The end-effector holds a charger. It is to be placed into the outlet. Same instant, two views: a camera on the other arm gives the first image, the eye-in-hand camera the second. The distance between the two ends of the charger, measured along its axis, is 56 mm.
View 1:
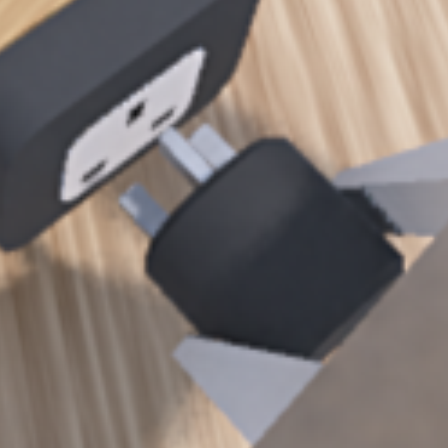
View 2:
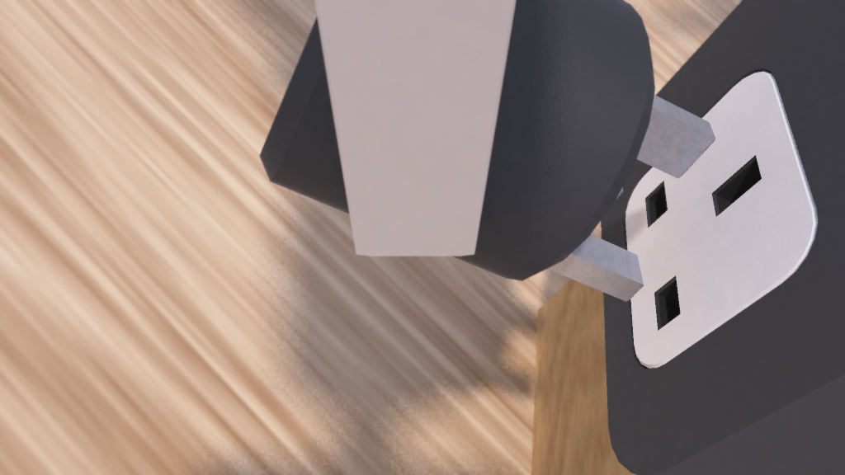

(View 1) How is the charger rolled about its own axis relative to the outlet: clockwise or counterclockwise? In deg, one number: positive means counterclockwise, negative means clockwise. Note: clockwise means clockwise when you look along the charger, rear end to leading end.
7

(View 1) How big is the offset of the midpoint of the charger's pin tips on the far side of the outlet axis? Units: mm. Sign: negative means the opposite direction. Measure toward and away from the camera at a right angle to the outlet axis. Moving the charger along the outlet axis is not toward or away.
-1.8
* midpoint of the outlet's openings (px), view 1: (132, 127)
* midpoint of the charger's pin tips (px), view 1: (162, 148)
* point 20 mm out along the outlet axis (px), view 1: (190, 190)
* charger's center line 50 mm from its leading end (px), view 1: (319, 314)
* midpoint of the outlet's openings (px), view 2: (700, 216)
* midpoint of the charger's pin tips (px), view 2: (663, 188)
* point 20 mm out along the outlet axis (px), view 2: (592, 164)
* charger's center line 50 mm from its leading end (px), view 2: (356, 44)
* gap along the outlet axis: 9.1 mm
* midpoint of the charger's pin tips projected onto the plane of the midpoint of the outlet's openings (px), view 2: (712, 212)
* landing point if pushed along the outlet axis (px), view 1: (137, 120)

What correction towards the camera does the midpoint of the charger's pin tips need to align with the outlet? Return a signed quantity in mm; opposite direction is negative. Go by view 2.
-2.2

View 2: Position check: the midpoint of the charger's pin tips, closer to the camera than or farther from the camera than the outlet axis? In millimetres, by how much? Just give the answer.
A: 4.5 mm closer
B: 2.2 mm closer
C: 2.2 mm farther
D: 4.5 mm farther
B

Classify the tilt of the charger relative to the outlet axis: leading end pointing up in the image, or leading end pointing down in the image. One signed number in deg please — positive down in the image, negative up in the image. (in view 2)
-1
